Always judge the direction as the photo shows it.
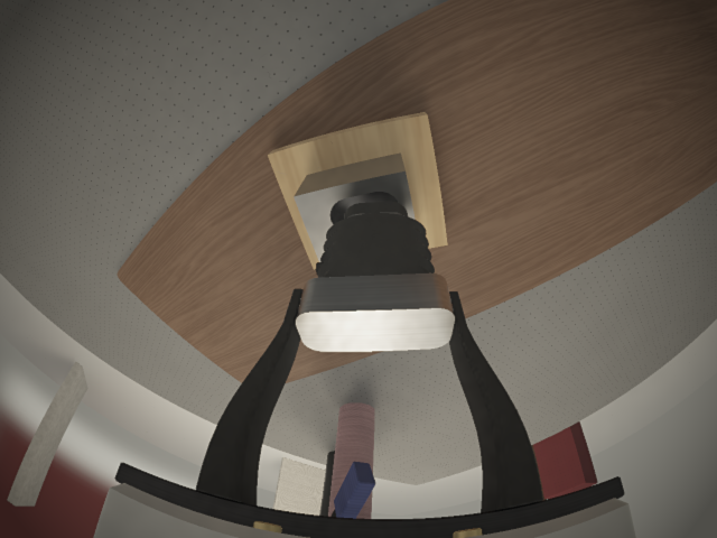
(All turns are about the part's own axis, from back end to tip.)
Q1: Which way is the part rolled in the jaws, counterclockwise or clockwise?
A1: Counterclockwise
